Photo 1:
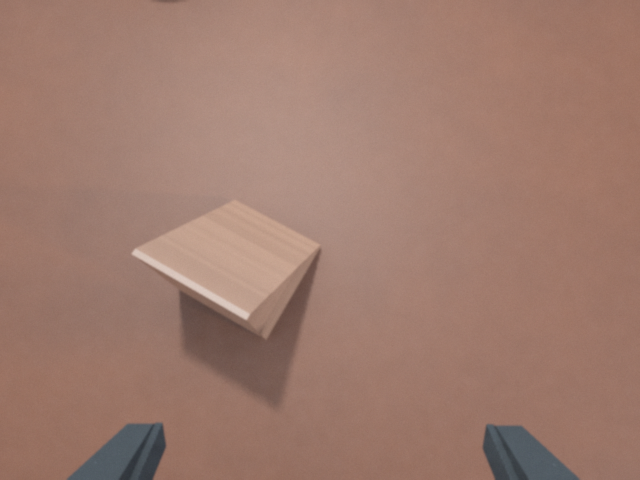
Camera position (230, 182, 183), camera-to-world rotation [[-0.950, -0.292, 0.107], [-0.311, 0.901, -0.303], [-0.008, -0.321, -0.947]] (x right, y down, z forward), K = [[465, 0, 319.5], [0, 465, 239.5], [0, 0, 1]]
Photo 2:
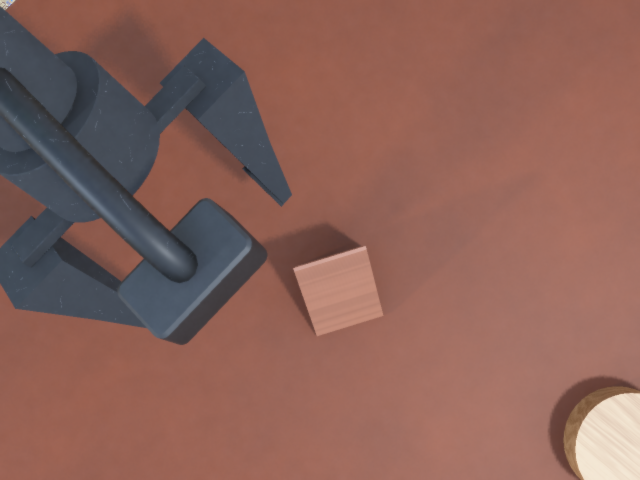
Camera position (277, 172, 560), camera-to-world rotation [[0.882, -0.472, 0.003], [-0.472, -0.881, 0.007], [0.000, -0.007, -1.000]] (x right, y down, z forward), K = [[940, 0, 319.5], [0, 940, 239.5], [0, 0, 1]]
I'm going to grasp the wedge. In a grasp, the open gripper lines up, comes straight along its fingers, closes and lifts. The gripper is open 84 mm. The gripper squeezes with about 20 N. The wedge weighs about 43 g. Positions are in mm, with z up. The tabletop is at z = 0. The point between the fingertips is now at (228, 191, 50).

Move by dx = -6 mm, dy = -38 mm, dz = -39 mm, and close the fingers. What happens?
A finger hits the wedge on the way in.

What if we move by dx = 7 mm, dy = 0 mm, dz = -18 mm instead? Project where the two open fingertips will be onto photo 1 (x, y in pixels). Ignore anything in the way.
(161, 421) and (440, 422)

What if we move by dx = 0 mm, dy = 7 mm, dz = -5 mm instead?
(160, 457) and (472, 459)
